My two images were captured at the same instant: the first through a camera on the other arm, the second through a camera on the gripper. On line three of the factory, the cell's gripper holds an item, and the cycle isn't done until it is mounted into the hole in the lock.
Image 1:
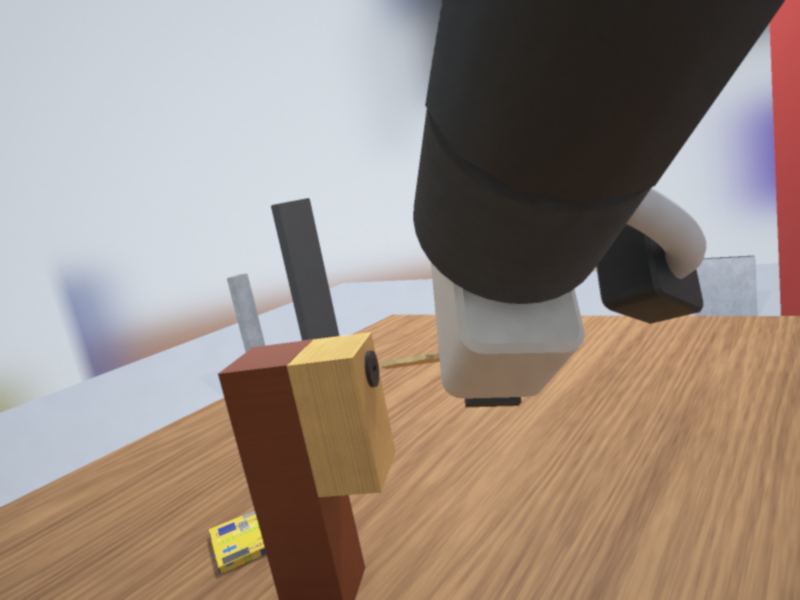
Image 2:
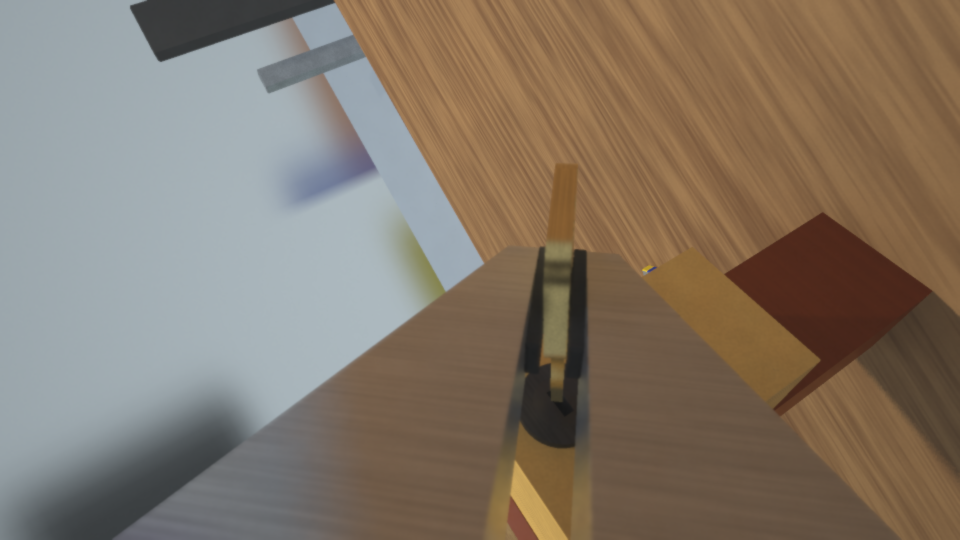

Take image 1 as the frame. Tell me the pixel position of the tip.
(381, 365)

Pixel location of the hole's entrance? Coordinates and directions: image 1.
(374, 368)

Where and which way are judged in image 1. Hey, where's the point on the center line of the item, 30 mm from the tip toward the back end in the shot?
(435, 357)

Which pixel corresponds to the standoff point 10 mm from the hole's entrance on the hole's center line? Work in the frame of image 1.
(392, 366)

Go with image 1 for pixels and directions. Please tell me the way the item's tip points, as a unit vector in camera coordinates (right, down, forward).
[-0.98, 0.15, 0.10]

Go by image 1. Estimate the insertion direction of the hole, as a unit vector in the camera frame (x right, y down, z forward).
[-0.97, 0.14, 0.20]

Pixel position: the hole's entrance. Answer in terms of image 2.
(560, 401)

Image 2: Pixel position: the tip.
(556, 397)

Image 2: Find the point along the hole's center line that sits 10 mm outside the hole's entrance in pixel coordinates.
(563, 383)

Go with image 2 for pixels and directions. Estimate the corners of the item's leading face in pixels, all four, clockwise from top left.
(551, 392), (562, 394), (562, 402), (550, 400)

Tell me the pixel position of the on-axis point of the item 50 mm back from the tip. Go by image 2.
(561, 241)

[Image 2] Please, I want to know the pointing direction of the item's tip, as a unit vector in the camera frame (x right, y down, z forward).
[0.09, 0.67, 0.74]

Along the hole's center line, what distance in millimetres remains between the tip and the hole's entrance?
4 mm

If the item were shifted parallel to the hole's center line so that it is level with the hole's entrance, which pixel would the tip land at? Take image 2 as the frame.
(555, 404)

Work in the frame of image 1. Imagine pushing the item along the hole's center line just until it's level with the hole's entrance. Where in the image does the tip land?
(374, 366)

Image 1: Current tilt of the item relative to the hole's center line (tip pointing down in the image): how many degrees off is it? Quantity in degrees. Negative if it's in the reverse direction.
+1

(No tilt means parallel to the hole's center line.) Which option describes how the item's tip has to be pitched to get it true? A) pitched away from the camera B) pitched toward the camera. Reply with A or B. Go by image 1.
A

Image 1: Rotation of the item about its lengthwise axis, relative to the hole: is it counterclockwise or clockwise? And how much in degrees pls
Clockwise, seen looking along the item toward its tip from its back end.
clockwise, 41 degrees

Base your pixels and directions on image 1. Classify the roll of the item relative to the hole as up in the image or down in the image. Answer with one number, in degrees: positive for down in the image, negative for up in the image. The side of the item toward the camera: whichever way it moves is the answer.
-41

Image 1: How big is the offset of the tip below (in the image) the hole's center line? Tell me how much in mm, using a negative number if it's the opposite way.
-1

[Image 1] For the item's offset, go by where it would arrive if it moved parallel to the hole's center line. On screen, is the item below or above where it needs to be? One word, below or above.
above

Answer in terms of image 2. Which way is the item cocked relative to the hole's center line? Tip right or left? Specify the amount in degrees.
right, 4 degrees

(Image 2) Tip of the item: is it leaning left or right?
Right.
